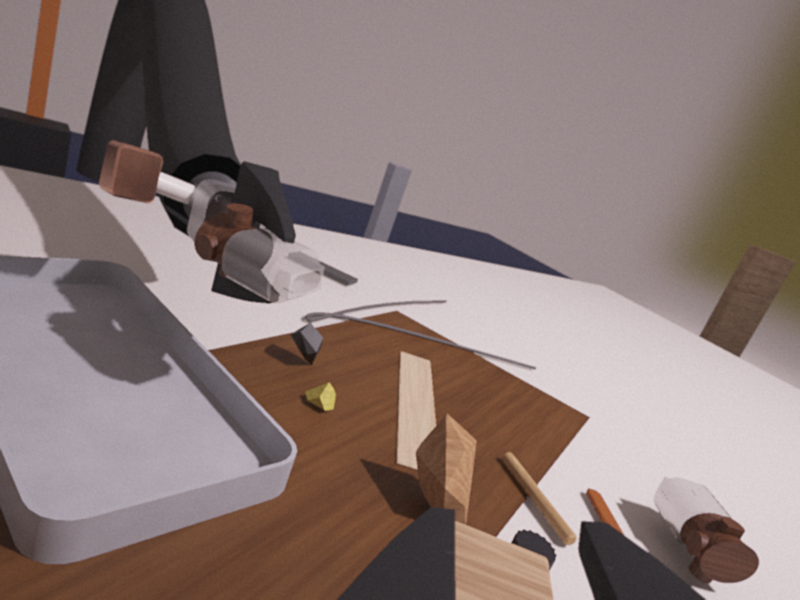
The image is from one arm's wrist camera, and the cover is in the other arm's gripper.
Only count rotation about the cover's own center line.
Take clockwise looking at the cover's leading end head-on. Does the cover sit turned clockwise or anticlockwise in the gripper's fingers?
Anticlockwise
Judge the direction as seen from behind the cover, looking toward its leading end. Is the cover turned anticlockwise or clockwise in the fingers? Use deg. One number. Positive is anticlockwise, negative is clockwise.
-9
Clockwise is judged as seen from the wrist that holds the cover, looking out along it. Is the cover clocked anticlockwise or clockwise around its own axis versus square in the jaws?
Clockwise
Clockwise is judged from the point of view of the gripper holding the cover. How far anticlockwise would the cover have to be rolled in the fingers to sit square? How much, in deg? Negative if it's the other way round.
+9
